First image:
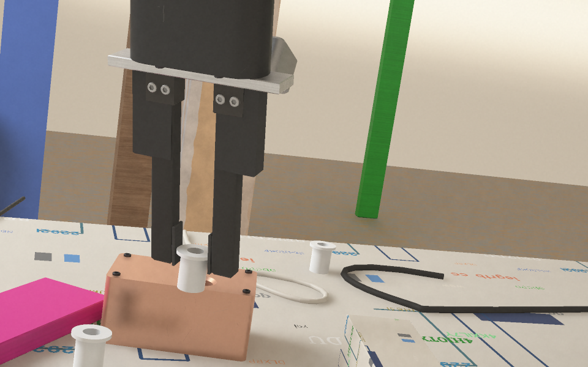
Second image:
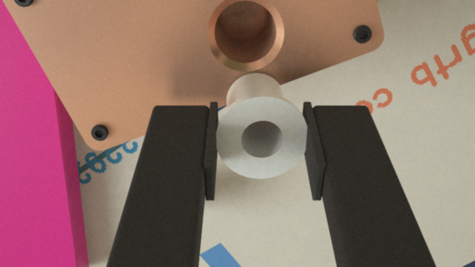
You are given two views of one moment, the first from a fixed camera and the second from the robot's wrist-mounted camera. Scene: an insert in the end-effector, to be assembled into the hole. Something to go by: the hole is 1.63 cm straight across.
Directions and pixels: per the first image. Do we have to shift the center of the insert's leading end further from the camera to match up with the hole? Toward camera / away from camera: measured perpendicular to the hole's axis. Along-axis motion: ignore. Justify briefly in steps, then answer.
Leading end at [190, 287], hole at [199, 280]
Gap along the axis ≈ 0.7 mm
Pushed straight in, it lands at [190, 288]
Its miss has a component of 9.4 px nearer to the camera
Scale that way ≈ 0.54 px/mm
Offset = 9.4 / 0.54 = 17.4 mm
Final answer: yes
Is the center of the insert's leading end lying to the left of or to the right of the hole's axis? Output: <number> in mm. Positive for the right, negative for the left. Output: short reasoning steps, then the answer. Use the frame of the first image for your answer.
Leading end at [190, 287], hole at [199, 280]
Gap along the axis ≈ 0.7 mm
Pushed straight in, it lands at [190, 288]
Its miss has a component of 8.1 px to the left
Scale that way ≈ 1.71 px/mm
Offset = 8.1 / 1.71 = 4.7 mm
Final answer: -4.7
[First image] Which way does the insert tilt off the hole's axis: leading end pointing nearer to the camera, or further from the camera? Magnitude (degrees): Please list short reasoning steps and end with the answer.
Leading end at [190, 287]
20 mm back along its center line: [195, 255]
If it were straight, that would be at [195, 254]
The difference has a component of 0.7 px nearer to the camera
At about 0.49 px/mm, that's 0.7 / 0.49 = 1.4 mm
Its back end leans asin(1.4 / 20) = 4° that way, so its leading end points further from the camera
Final answer: 4° further
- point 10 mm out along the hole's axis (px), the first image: [202, 264]
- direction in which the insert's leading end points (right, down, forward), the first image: [-0.15, 0.95, 0.26]
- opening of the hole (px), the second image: [245, 34]
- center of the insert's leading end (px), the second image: [255, 100]
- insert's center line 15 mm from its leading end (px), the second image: [259, 124]
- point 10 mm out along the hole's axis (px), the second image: [246, 42]
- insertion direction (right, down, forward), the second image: [-0.01, -0.41, 0.91]
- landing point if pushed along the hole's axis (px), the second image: [255, 99]
